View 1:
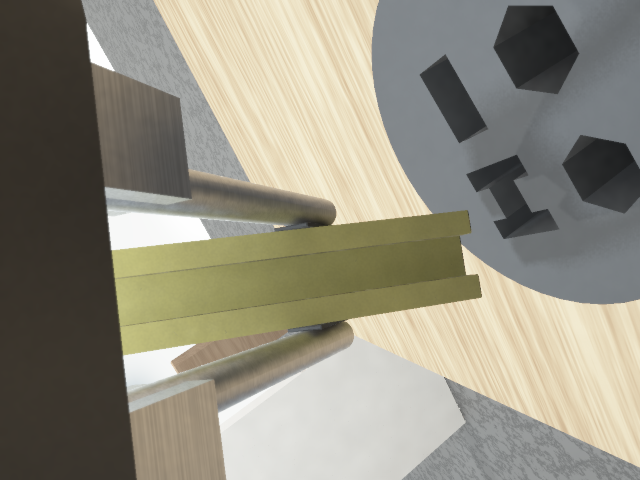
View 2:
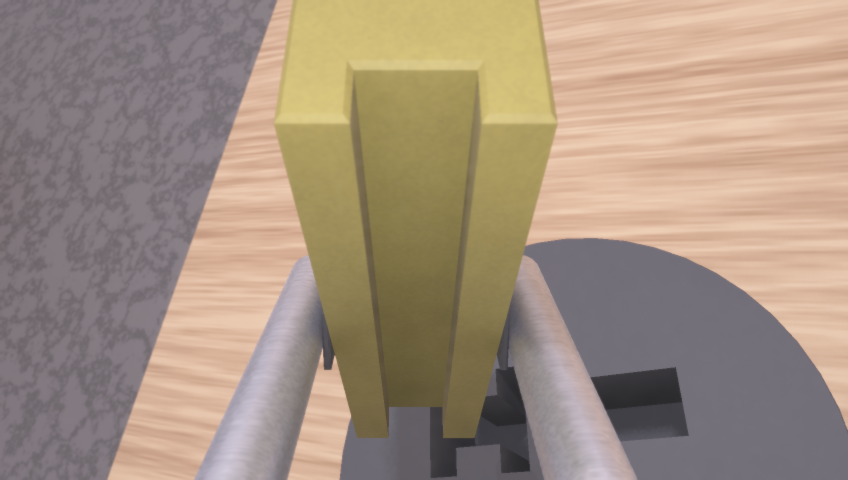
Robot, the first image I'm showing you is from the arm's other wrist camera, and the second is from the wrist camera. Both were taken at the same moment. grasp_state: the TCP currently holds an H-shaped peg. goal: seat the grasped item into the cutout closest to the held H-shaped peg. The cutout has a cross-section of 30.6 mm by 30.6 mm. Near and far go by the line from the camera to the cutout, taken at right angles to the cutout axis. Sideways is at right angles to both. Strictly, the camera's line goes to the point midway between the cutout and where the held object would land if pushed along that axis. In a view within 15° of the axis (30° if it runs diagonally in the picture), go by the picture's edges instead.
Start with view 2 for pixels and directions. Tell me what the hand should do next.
Swing the H-shaped peg's back end 17° toward the bottom of the picture and 19° to the far side, pivoting on its leading end. Shift the H-shaped peg 7.7 mm to the near side. Then guide it straight in.
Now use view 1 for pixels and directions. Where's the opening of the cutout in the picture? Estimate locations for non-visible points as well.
[509, 200]
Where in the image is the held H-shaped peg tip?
[454, 256]
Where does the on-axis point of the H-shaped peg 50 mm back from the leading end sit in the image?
[324, 274]
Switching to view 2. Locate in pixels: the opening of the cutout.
[476, 421]
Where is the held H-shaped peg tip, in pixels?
[415, 382]
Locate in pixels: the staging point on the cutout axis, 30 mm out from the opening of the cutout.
[437, 397]
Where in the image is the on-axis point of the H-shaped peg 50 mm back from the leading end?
[415, 296]
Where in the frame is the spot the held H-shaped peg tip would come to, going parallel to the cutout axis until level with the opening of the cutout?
[457, 407]
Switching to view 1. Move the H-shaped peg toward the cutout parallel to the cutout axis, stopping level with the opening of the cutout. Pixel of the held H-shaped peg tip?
[509, 215]
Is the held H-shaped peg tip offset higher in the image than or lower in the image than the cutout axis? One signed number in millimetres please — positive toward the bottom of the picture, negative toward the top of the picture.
4.8
